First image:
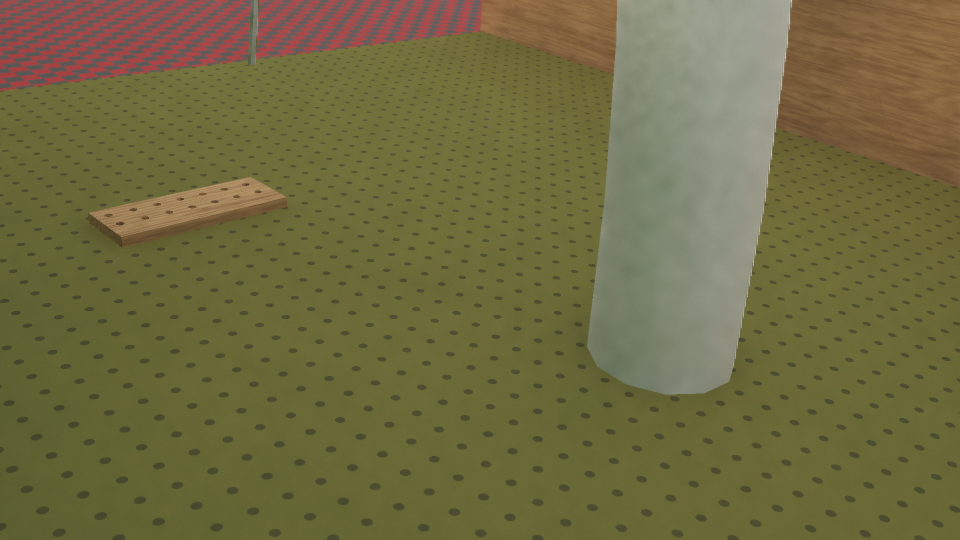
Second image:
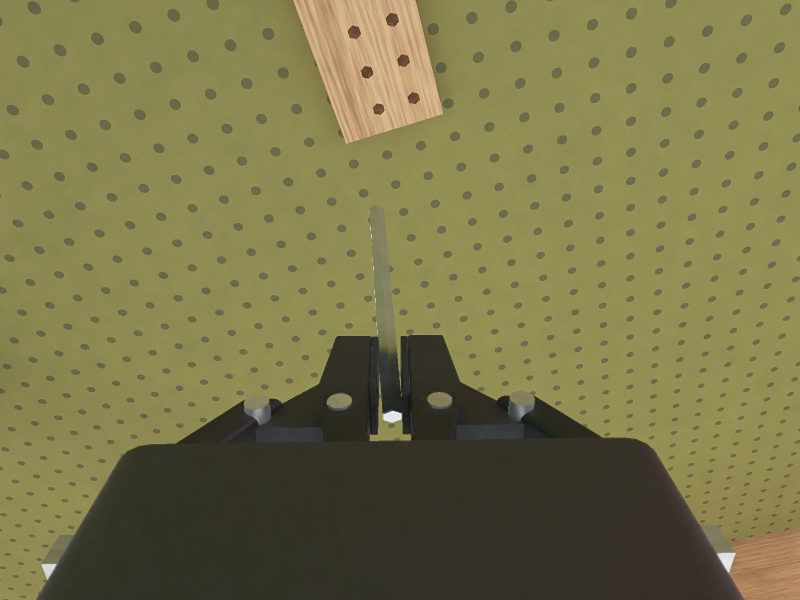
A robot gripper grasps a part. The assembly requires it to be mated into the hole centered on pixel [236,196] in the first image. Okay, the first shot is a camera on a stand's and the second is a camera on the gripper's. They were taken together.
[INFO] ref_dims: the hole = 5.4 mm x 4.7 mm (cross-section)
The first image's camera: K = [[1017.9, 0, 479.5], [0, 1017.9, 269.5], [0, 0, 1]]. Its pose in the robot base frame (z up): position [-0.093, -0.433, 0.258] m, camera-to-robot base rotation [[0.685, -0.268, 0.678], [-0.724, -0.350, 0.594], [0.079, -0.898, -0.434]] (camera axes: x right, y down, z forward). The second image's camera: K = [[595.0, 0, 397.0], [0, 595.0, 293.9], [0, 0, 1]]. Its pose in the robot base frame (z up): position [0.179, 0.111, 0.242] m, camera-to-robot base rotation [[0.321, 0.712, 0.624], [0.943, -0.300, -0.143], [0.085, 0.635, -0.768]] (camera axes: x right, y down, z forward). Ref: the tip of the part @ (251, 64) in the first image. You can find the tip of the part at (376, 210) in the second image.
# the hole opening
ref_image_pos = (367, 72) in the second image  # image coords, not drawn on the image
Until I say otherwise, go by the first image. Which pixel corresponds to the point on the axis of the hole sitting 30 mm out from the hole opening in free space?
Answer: (235, 153)
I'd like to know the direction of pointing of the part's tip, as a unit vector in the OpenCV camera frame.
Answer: [-0.15, 0.90, 0.41]
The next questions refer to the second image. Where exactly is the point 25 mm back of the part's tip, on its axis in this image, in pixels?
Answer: (380, 264)
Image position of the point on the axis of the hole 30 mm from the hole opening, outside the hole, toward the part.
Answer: (370, 101)
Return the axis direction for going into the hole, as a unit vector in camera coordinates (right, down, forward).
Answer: [-0.09, -0.63, 0.77]
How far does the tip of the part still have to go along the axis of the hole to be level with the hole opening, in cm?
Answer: 8.7 cm
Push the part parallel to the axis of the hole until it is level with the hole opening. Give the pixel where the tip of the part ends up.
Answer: (364, 99)
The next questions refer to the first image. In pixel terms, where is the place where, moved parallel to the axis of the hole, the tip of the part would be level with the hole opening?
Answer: (254, 195)
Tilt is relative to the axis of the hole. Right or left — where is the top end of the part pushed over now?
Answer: It is pushed over to the right.
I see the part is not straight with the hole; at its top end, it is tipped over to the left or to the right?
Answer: It is tipped to the right.
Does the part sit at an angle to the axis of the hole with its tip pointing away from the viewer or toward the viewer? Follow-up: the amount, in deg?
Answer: 0°
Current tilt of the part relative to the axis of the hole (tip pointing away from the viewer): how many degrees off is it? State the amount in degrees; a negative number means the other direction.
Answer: 0
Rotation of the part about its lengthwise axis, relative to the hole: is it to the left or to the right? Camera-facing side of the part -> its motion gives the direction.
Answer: left
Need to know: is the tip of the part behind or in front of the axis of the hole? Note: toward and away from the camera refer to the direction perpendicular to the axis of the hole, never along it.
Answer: behind
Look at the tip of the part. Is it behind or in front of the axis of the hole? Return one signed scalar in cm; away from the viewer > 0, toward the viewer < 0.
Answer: +0.2
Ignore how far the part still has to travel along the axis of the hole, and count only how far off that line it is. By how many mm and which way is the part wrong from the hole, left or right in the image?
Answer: 11 mm right
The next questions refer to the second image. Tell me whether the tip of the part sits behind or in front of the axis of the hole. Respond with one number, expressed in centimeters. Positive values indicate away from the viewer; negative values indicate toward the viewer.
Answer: +1.1
